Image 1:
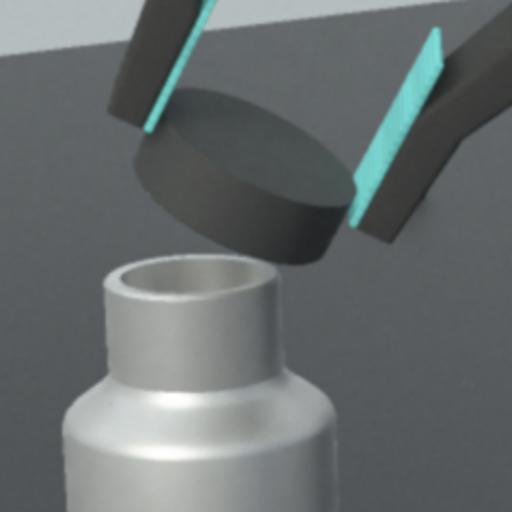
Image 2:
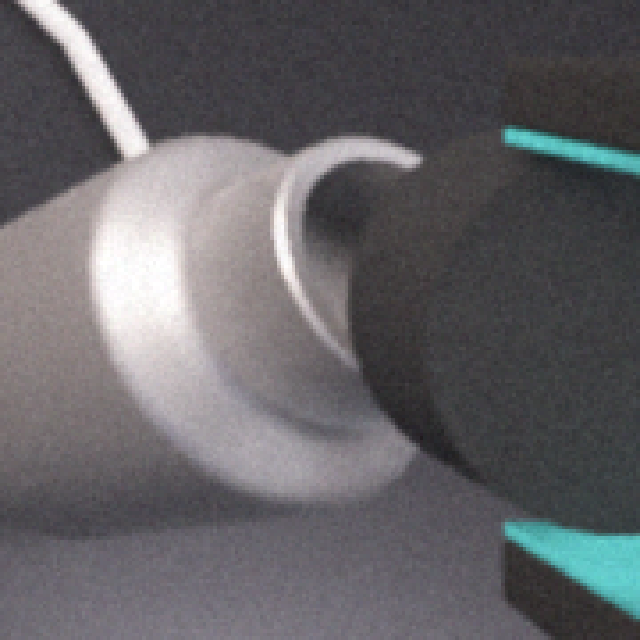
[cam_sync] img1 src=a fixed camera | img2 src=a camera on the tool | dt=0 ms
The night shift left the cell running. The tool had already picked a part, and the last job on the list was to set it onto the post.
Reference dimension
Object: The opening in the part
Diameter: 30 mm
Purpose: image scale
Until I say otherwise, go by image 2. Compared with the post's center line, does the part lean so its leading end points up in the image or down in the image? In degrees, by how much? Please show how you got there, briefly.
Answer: Leading end at (522, 304)
10 mm back along its center line: (605, 336)
If it were straight, that would be at (611, 280)
The difference has a component of 54.1 px down in the image
At about 12.76 px/mm, that's 54.1 / 12.76 = 4.2 mm
Its rear end leans asin(4.2 / 10) = 25° that way, so its leading end points up in the image
=> 25° up
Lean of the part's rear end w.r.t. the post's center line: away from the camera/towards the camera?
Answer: Towards
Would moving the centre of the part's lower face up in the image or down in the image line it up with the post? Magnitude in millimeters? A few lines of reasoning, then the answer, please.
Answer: Leading end at (522, 304), post at (404, 264)
Gap along the axis ≈ 11.3 mm
Pushed straight on, it lands at (434, 327)
Its miss has a component of 70.4 px down in the image
Scale that way ≈ 10.64 px/mm
Offset = 70.4 / 10.64 = 6.6 mm
=> 6.6 mm up
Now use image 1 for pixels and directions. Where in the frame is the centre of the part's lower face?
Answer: (229, 204)
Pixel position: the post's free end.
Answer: (191, 275)
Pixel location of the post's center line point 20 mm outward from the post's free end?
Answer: (186, 155)
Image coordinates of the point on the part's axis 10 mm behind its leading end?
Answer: (255, 153)
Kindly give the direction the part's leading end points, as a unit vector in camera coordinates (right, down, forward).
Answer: [-0.41, 0.84, 0.35]
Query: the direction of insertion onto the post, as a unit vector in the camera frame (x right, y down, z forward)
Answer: [0.05, 0.98, 0.17]
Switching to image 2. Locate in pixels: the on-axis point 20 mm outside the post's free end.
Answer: (561, 213)
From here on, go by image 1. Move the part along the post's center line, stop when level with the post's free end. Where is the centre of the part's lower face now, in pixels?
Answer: (232, 272)
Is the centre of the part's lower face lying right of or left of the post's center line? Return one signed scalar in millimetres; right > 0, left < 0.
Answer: 6.6
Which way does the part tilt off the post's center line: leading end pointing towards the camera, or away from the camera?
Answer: Away
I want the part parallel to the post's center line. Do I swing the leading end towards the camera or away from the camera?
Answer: Towards
